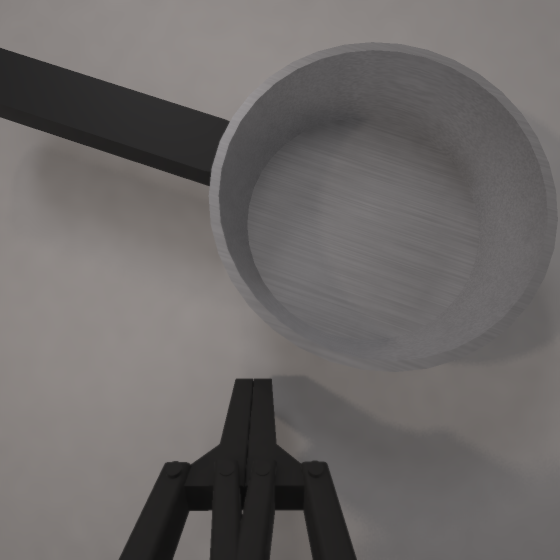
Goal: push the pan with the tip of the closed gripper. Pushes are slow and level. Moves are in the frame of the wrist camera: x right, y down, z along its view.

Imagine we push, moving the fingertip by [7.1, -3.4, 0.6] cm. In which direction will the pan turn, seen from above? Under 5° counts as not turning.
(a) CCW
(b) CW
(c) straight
a

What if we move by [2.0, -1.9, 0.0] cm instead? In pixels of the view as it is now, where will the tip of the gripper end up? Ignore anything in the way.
[304, 341]
